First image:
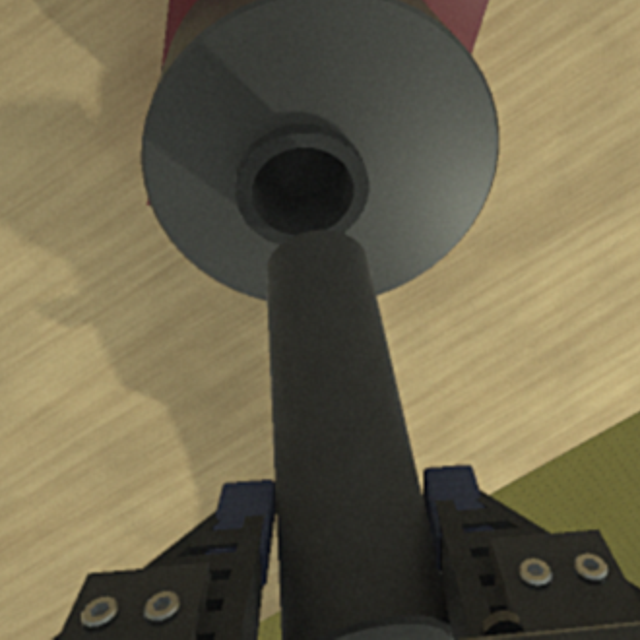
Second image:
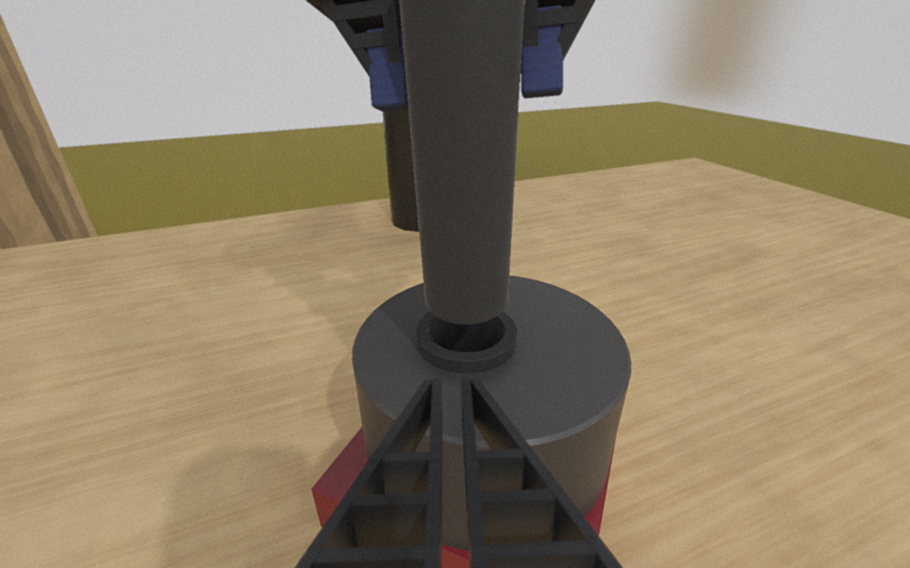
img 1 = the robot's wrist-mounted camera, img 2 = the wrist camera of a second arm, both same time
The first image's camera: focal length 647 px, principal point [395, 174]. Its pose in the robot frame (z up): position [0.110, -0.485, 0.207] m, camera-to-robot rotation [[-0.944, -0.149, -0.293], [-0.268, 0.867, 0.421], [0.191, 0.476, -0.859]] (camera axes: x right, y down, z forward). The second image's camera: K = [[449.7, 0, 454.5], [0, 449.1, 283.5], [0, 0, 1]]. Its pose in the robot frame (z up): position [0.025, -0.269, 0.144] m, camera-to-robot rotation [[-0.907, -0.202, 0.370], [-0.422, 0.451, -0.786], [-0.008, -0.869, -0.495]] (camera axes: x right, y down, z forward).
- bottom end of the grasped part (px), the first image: [318, 269]
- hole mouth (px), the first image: [303, 193]
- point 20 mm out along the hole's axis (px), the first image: [309, 231]
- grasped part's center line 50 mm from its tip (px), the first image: [341, 438]
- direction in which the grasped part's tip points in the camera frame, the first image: [-0.19, -0.57, 0.80]
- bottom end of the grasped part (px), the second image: [466, 296]
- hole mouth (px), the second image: [466, 328]
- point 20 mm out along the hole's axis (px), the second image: [466, 281]
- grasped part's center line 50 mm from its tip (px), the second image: [464, 146]
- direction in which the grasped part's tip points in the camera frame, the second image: [0.03, 0.81, 0.59]
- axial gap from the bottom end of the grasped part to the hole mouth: 20.9 mm
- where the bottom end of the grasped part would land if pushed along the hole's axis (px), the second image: [466, 347]
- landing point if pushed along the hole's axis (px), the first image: [311, 226]
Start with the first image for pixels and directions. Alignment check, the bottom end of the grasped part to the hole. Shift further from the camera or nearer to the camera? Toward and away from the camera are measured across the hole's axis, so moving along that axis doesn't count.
nearer
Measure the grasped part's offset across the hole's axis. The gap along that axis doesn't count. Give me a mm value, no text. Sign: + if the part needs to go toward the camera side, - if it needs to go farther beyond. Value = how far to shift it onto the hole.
11.8
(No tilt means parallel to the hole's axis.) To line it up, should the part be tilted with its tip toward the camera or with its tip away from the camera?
Tilt it 6° with its tip away from the camera.
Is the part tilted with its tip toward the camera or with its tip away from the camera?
It's tilted 6° with its tip toward the camera.
